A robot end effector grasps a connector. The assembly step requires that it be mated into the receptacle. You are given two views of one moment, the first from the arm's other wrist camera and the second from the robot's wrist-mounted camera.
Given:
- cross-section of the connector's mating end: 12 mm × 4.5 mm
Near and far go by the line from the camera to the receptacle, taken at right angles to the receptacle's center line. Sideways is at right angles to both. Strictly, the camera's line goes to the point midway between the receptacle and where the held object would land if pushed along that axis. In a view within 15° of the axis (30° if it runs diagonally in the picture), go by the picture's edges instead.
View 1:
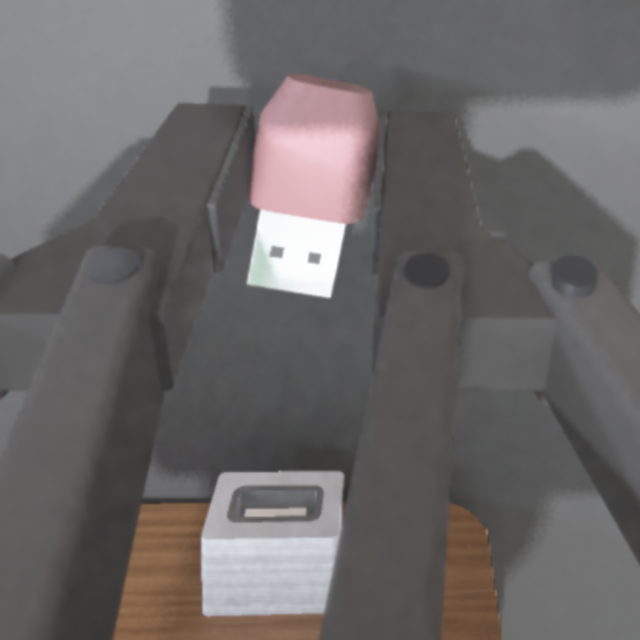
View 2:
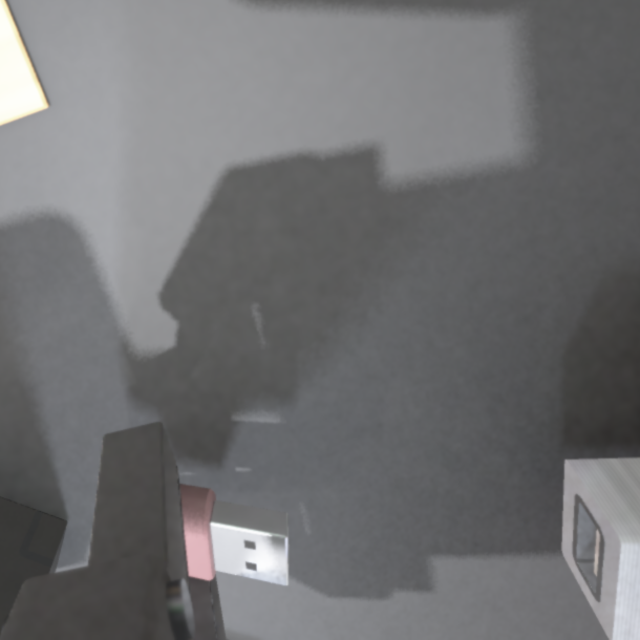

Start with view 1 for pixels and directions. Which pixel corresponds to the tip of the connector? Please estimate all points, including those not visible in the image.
(290, 285)
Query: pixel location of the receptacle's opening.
(276, 503)
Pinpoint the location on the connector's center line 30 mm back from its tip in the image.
(329, 87)
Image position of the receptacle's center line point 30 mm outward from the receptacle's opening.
(279, 341)
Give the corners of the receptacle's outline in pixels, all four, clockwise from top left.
(240, 491), (317, 490), (314, 516), (233, 516)
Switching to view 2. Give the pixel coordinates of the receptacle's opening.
(587, 547)
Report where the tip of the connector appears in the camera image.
(288, 549)
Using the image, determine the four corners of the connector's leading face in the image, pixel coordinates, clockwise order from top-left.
(288, 511), (289, 560), (288, 587), (287, 537)
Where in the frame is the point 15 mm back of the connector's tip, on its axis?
(196, 531)
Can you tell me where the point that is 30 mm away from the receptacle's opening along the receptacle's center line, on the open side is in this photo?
(361, 543)
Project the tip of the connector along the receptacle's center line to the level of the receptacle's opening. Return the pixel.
(599, 556)
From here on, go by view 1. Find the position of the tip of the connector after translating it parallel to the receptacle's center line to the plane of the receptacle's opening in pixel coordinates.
(286, 516)
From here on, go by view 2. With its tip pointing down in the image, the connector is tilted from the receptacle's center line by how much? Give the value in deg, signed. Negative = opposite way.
9
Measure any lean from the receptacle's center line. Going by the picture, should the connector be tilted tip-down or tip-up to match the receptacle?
tip-up
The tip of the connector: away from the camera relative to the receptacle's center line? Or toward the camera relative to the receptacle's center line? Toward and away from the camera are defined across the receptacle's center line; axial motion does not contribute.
Toward
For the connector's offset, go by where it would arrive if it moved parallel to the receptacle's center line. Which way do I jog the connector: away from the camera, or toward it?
away
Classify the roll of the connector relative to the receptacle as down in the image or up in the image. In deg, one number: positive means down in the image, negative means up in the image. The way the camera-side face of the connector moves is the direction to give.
1
